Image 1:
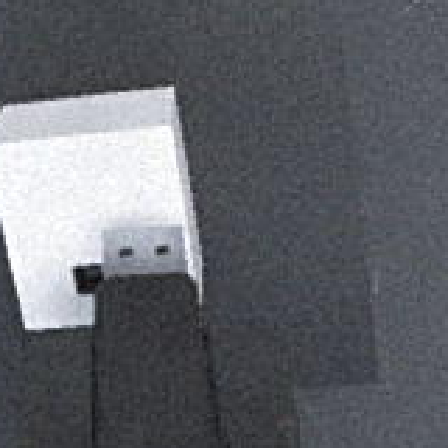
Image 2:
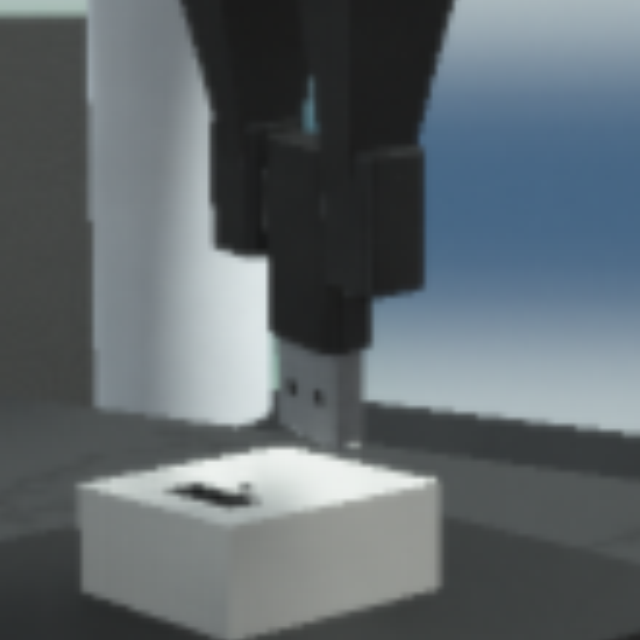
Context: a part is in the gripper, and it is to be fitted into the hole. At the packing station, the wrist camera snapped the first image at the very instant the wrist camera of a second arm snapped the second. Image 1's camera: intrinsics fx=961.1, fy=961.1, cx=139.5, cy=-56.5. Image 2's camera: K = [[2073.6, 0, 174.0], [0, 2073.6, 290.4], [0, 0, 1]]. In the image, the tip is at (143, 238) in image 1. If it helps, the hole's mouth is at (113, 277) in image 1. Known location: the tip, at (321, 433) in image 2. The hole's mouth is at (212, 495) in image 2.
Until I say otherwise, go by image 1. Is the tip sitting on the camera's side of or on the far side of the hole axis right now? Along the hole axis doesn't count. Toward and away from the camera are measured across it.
camera's side
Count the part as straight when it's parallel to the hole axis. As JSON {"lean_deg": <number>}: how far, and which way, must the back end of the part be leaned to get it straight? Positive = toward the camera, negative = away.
{"lean_deg": 4}
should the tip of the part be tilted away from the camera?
yes
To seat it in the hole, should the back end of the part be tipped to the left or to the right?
left
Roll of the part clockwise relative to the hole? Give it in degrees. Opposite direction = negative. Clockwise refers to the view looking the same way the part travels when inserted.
+6
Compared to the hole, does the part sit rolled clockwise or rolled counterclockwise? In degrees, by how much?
clockwise, 6°
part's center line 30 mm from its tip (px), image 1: (153, 398)
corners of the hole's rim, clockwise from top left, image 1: (73, 267), (149, 260), (154, 287), (78, 294)
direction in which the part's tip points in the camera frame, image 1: [-0.04, -0.37, 0.93]
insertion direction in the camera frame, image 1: [0.07, -0.29, 0.95]
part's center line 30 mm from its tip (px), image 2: (317, 195)
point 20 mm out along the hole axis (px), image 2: (210, 335)
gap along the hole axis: 0.7 cm
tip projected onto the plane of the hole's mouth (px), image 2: (321, 491)
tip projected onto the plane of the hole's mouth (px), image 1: (146, 211)
